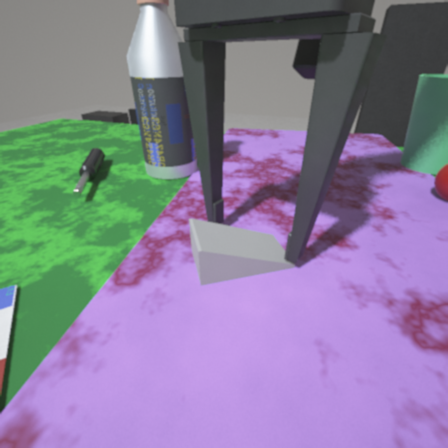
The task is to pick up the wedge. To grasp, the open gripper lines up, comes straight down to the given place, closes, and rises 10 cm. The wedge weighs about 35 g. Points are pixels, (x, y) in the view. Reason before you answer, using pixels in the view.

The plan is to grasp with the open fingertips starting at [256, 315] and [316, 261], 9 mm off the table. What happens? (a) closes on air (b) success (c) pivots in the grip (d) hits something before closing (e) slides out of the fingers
Way in: clear.
Between the pads: nothing. They close 14 mm to the side of it.
Answer: a
